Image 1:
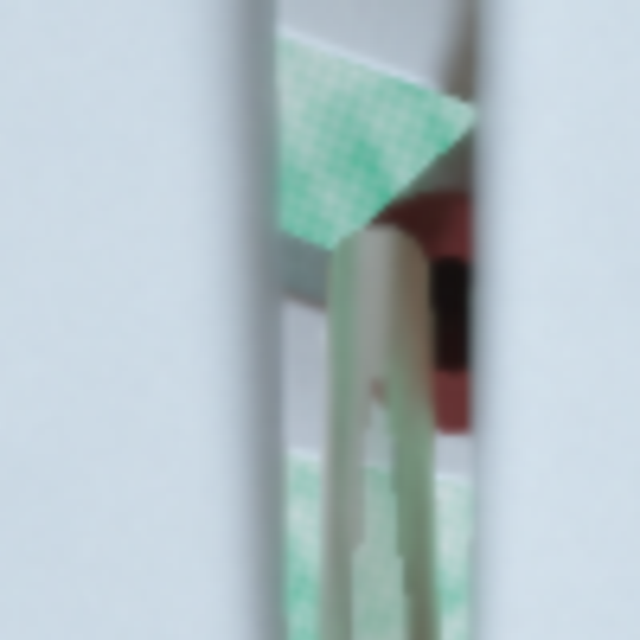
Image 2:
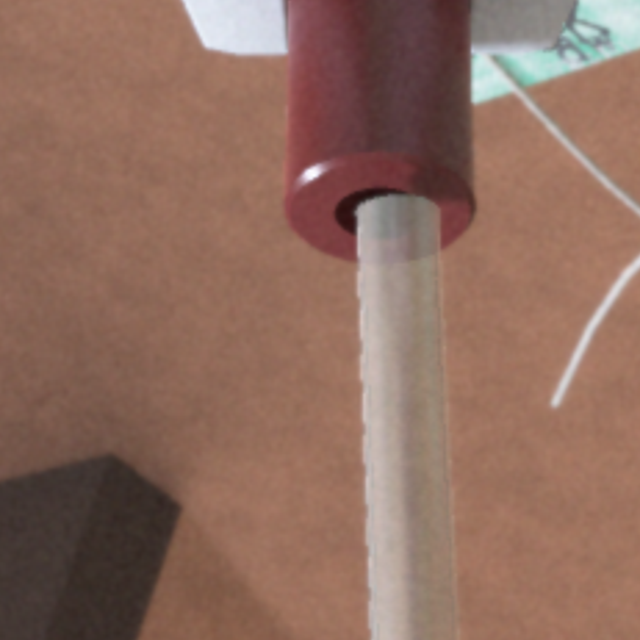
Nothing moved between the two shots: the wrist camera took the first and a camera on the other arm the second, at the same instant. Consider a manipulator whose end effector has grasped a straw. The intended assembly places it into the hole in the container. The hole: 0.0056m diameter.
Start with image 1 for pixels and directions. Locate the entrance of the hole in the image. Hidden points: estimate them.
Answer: [450, 315]
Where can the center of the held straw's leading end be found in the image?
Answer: [377, 276]
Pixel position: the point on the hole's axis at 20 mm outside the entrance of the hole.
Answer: [363, 406]
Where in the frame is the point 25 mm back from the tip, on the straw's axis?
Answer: [378, 413]
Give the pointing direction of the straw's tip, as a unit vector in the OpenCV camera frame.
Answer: [-0.03, -0.44, 0.90]
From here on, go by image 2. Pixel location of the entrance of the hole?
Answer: [379, 214]
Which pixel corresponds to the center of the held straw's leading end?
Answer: [397, 211]
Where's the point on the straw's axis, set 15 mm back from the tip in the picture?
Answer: [407, 453]
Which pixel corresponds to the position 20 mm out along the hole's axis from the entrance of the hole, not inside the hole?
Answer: [380, 503]
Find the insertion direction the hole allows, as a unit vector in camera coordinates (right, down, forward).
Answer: [0.00, -0.78, 0.63]
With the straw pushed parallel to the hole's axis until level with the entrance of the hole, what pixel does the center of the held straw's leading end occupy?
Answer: [397, 179]
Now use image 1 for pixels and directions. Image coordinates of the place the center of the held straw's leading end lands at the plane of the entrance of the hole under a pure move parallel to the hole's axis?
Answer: [387, 267]
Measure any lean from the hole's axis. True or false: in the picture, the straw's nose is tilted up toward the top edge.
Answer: True
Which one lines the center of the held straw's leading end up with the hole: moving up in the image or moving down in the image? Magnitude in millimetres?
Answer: 2.2 mm down
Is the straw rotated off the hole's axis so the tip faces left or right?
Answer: left
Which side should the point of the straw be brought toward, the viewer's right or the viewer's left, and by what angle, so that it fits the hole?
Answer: The viewer's right, 12°
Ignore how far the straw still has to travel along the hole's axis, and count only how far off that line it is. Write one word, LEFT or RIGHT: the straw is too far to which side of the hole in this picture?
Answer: LEFT
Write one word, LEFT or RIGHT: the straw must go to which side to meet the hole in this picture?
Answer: RIGHT
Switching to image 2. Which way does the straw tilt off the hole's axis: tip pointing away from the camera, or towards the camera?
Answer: towards
